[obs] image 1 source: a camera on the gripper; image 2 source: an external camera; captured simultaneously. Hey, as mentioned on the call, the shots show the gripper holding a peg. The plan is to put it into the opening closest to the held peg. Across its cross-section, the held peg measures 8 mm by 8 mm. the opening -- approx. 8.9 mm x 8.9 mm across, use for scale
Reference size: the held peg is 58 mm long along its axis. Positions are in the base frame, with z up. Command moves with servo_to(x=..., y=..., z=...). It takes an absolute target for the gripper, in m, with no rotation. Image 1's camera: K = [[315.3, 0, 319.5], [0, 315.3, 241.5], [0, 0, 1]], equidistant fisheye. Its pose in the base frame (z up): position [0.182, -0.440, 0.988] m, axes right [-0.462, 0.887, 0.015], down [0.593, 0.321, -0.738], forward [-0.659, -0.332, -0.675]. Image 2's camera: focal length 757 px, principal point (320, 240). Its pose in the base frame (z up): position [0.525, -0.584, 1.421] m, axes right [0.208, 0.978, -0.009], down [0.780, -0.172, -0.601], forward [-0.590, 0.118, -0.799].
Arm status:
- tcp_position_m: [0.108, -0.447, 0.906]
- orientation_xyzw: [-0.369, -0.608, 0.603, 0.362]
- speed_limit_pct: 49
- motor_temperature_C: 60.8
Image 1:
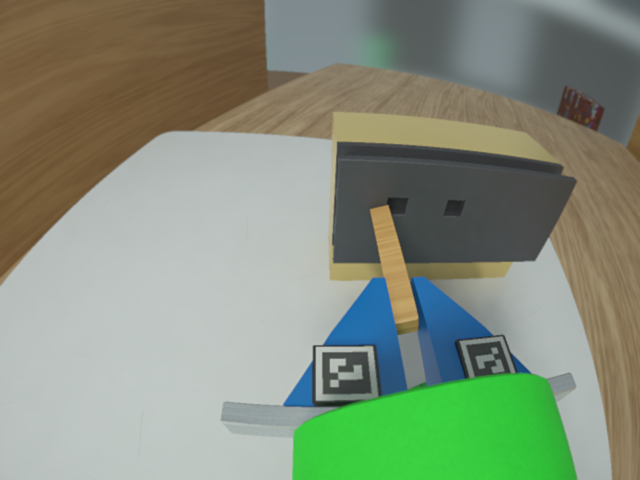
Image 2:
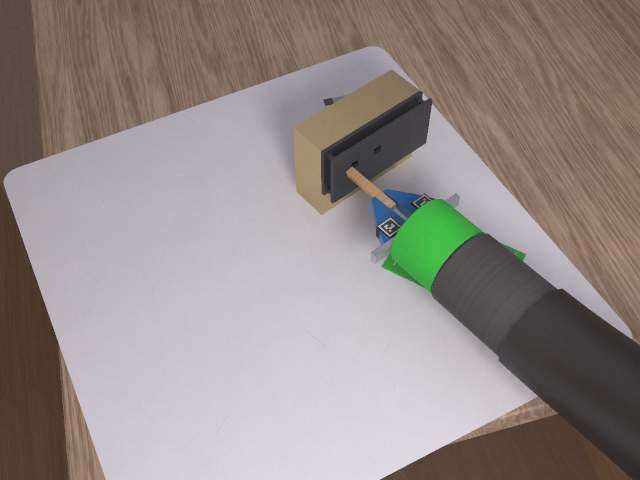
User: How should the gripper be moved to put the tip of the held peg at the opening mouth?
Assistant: servo_to(x=0.105, y=-0.441, z=0.910)
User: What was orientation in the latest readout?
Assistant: [-0.369, -0.608, 0.603, 0.362]
